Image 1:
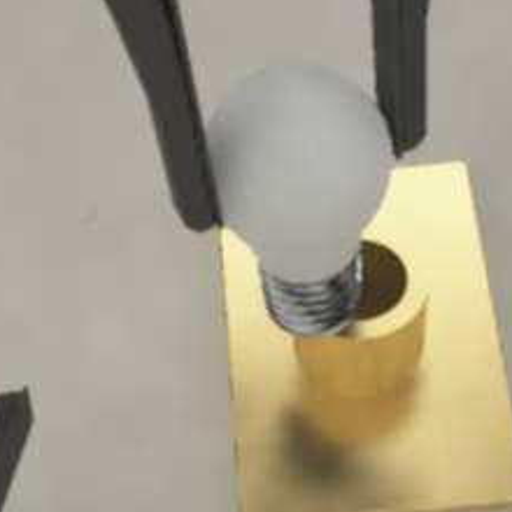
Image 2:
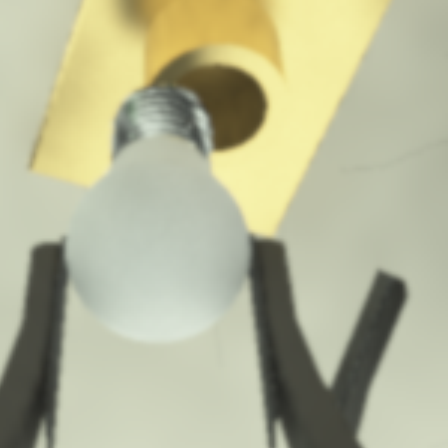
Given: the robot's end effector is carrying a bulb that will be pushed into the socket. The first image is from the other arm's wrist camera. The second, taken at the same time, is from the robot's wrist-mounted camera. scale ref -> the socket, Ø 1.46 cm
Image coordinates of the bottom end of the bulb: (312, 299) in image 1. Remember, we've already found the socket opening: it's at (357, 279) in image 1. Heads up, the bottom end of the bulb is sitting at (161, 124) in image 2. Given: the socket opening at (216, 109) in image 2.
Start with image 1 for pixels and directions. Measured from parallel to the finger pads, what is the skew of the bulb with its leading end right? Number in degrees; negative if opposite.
2

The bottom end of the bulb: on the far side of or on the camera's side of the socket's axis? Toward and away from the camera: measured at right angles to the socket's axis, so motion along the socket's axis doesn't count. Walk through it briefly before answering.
Image 1: leading end at (312, 299), socket at (357, 279)
Image 2: leading end at (161, 124), socket at (216, 109)
Let g be the gap along the axis, d the offset away from image 1's camera, and s the offset to the right in image 1
s ≈ -6.5 mm
In image 1 it looks -2.7 mm out along the axis: 0.59 g + 0.81 d + 0.03 s = -2.7
In image 2 it looks 1.4 mm out along the axis: 0.53 g - 0.75 d + 0.4 s = 1.4
Solving: g = 1.6 mm, d = -4.2 mm
So: Camera's side

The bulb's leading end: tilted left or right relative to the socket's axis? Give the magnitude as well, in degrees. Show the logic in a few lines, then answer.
Leading end at (312, 299)
30 mm back along its center line: (295, 155)
If it were straight, that would be at (302, 153)
The difference has a component of 6.6 px left
At about 8.4 px/mm, that's 6.6 / 8.4 = 0.8 mm
Its back end leans asin(0.8 / 30) = 2° that way, so its leading end points right
So: Right, 2°

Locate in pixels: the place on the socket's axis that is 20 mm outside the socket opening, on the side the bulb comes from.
(356, 187)

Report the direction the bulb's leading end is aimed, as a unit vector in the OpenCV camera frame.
[0.07, 0.45, 0.89]

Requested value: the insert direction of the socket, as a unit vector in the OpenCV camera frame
[0.05, 0.46, 0.89]

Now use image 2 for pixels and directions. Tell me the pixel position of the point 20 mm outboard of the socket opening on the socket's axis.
(222, 191)

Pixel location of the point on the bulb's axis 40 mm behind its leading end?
(156, 308)

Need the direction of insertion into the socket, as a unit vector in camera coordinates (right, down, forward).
[0.01, -0.66, 0.75]

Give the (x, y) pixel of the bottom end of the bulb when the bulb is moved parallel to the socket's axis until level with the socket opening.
(161, 118)

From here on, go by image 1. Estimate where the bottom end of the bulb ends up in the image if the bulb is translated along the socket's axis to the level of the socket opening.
(313, 306)

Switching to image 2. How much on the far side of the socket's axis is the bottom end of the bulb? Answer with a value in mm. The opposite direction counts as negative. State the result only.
1.0
